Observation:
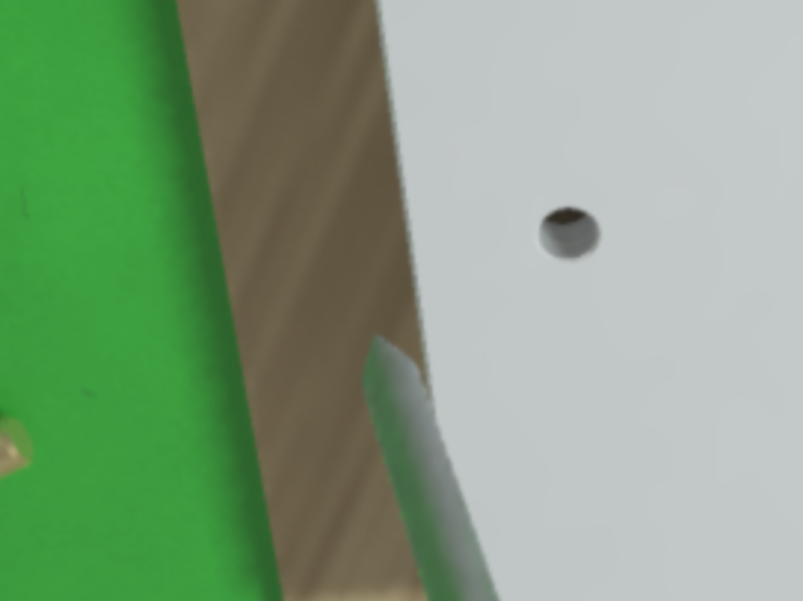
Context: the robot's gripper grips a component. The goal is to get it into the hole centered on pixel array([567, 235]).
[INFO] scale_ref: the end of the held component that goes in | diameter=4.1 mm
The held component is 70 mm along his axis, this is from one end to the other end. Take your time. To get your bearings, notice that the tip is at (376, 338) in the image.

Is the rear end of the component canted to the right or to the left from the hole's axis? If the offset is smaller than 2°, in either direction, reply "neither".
right

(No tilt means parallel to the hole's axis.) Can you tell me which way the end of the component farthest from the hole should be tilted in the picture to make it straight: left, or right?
Left

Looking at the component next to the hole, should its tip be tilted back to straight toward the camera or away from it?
Its tip should be tilted back toward the camera.

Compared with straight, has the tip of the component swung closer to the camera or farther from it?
farther

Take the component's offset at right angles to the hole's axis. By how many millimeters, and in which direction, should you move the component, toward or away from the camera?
7 mm away from the camera

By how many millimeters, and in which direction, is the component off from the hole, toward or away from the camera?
7 mm toward the camera

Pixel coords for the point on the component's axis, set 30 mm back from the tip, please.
(452, 566)

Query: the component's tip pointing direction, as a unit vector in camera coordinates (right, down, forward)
[-0.31, -0.43, 0.85]

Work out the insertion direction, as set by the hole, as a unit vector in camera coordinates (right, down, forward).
[-0.15, -0.48, 0.87]

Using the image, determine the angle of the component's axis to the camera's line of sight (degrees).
29°

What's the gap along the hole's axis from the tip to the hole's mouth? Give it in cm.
2.7 cm

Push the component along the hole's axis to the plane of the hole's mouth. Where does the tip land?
(381, 169)
